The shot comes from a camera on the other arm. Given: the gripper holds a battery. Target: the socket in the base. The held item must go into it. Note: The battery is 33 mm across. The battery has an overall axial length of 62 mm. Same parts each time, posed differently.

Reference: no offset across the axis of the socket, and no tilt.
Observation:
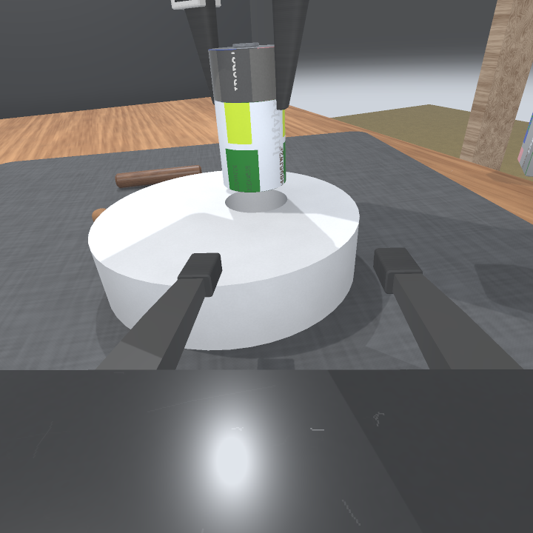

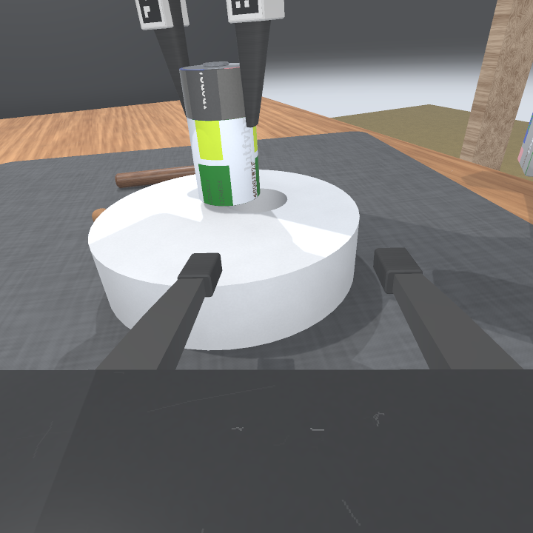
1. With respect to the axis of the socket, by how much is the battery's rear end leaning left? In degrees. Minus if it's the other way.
0

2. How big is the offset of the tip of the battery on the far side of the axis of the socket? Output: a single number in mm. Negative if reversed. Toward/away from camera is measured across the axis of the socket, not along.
1.4

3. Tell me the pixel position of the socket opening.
(256, 199)

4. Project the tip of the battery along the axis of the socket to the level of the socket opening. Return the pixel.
(230, 200)

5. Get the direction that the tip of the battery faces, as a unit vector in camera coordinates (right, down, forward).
[0.05, 0.84, 0.54]

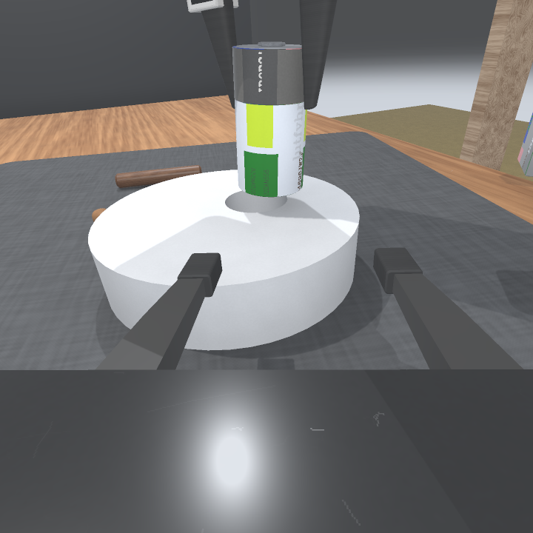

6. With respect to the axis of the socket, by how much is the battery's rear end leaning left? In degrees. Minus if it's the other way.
-3

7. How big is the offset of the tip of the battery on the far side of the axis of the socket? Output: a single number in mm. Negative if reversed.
-6.4

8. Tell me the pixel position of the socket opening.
(256, 199)

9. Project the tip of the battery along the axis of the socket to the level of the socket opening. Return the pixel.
(271, 203)

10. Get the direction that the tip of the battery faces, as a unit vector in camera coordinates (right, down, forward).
[0.00, 0.83, 0.56]

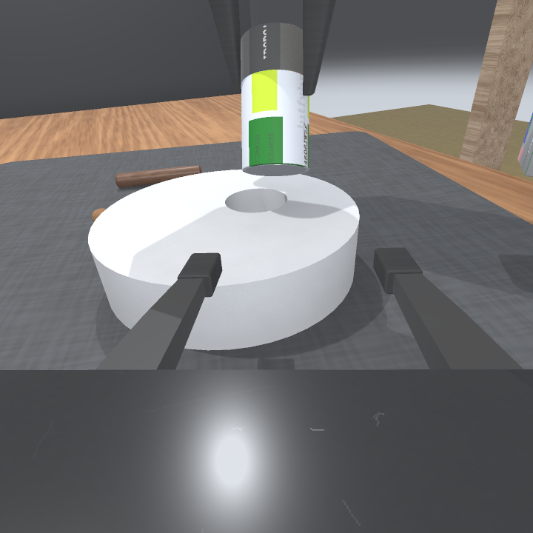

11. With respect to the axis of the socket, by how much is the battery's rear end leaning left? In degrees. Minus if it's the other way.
-2

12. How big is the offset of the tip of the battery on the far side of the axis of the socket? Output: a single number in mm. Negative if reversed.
-9.6

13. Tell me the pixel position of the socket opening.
(256, 199)

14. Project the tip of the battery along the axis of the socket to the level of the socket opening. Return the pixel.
(276, 205)

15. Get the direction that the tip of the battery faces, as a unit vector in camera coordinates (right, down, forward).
[0.01, 1.00, 0.07]

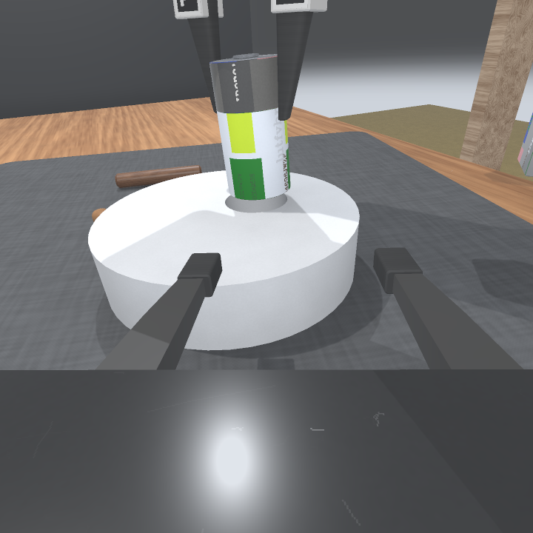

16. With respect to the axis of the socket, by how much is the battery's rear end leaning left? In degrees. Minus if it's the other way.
2

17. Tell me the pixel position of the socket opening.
(256, 199)

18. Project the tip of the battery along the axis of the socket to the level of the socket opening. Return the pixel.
(260, 199)

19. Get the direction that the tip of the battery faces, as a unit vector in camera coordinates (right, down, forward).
[0.09, 0.84, 0.53]

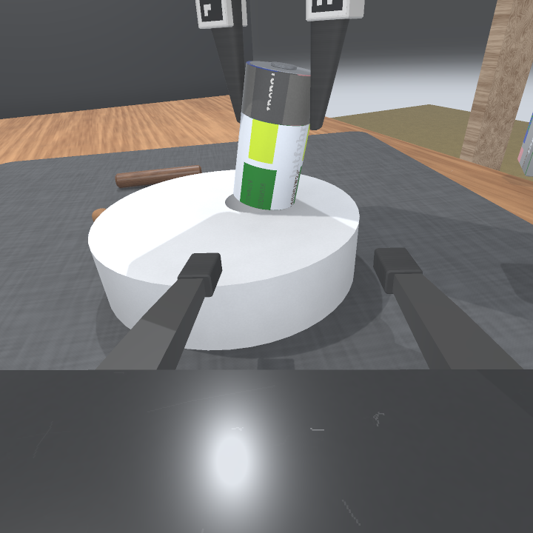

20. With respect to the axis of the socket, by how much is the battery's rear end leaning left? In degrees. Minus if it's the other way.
-11

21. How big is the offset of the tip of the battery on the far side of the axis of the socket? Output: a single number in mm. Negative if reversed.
-3.7

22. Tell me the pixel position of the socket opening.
(256, 199)

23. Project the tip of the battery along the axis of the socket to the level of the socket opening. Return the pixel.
(264, 201)

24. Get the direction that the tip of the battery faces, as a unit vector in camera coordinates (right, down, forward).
[-0.14, 0.82, 0.56]

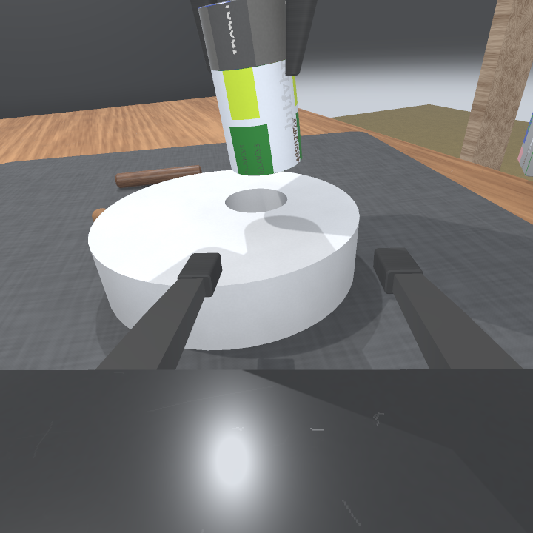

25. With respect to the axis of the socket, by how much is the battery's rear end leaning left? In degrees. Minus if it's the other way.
6

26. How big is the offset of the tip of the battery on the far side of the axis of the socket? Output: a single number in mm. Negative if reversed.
-19.2

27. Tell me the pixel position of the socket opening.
(256, 199)

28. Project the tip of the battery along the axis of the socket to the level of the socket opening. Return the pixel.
(269, 213)

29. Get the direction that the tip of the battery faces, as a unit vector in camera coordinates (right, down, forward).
[0.14, 0.80, 0.58]

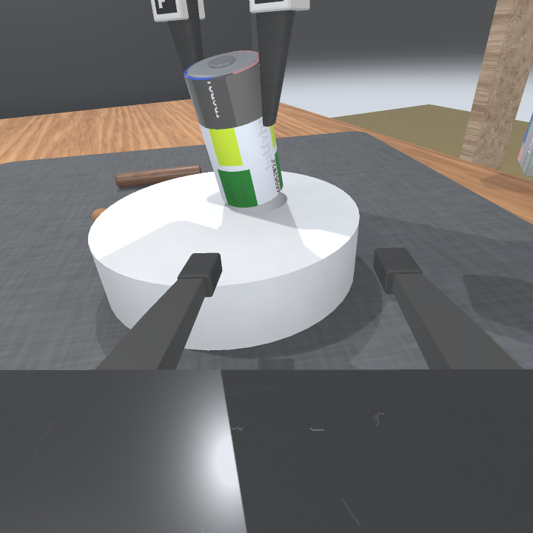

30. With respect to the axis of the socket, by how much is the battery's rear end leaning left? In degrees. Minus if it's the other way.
8

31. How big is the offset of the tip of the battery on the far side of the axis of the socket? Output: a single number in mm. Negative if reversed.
-2.7

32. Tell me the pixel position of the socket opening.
(256, 199)

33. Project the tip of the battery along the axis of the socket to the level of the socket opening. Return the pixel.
(253, 201)

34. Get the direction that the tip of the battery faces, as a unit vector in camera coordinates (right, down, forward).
[0.17, 0.70, 0.69]
